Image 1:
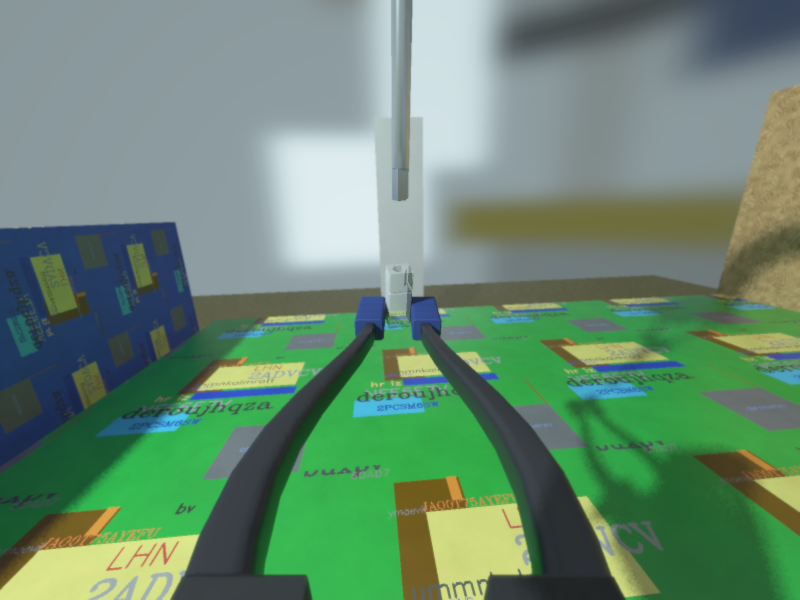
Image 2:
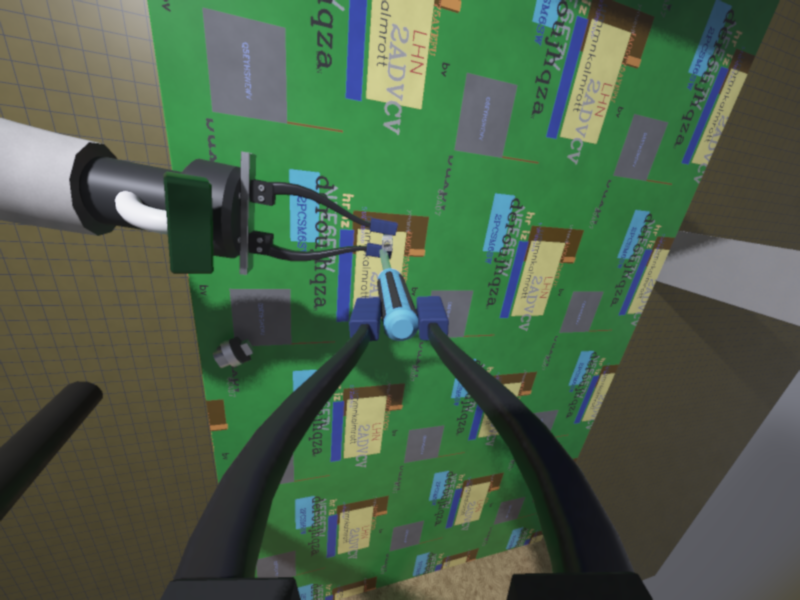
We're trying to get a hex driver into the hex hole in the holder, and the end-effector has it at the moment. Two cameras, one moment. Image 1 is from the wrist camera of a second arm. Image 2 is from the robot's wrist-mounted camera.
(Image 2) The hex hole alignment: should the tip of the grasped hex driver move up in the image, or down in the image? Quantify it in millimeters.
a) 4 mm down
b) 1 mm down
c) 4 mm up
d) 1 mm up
b

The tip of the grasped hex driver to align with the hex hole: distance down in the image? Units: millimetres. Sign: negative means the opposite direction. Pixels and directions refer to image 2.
1

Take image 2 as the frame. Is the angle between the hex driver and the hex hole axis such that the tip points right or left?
left

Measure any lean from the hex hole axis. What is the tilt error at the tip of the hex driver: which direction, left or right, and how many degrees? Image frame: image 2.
Left, 6°

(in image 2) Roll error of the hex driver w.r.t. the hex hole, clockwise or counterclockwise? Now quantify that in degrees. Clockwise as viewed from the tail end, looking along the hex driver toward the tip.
Can't tell exactly from this view: somewhere between 19 degrees clockwise and 16 degrees counterclockwise. I'd look again from closer, or from another side.

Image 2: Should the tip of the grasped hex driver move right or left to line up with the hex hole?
right

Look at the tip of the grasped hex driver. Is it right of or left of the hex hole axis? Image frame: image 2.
left
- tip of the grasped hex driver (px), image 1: x=400, y=199
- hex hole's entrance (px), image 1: x=399, y=268
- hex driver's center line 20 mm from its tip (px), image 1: x=400, y=133
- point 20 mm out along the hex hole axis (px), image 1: x=401, y=218
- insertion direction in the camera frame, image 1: [-0.03, 0.84, 0.54]
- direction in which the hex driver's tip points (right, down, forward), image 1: [-0.01, 0.89, 0.45]
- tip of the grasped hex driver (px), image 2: x=382, y=252
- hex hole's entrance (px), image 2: x=387, y=245
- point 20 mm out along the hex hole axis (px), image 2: x=386, y=251
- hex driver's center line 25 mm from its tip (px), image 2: x=385, y=260
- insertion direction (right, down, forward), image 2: [-0.01, -0.41, 0.91]
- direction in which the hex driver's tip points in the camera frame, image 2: [-0.11, -0.40, 0.91]
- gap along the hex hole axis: 27 mm
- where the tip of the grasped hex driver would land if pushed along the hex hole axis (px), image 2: x=384, y=243
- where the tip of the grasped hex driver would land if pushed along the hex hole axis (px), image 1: x=397, y=271

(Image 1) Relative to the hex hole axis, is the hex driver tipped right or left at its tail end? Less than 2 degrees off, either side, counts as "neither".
neither

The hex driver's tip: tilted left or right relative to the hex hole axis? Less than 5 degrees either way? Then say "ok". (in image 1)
ok
